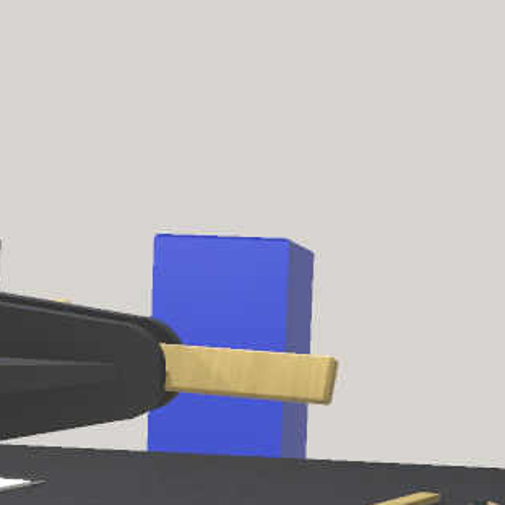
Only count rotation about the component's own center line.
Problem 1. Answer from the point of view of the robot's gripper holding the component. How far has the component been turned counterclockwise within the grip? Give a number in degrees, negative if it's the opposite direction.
25
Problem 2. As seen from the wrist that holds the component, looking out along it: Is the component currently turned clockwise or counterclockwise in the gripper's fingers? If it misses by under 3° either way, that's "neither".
counterclockwise
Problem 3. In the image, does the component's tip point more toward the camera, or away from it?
toward
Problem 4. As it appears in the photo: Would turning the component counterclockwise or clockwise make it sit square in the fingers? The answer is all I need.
counterclockwise
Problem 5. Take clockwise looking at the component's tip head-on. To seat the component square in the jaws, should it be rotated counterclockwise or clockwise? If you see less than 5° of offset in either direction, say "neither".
counterclockwise
